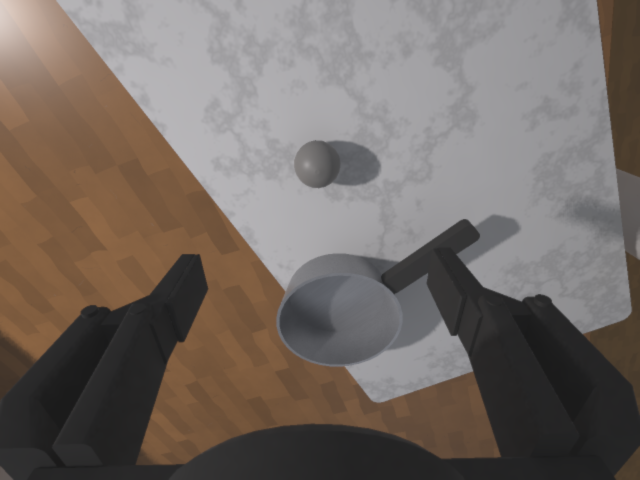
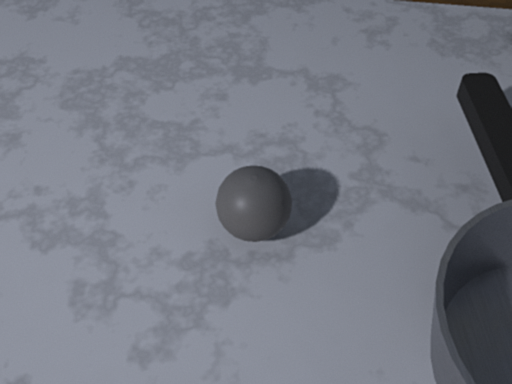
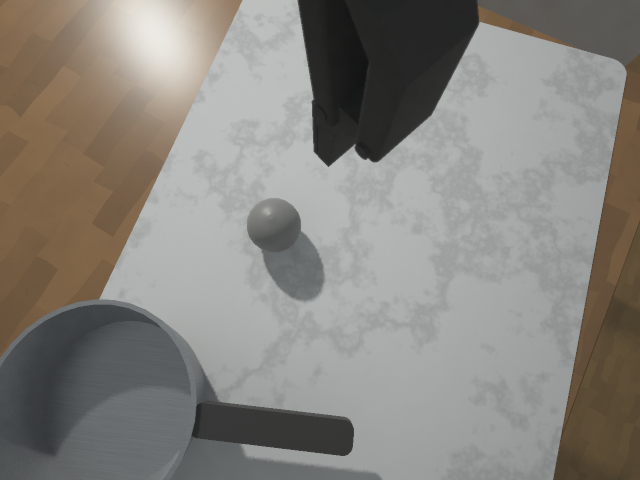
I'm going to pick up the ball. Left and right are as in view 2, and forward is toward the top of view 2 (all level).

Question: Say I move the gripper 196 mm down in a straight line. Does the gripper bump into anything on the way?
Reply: No
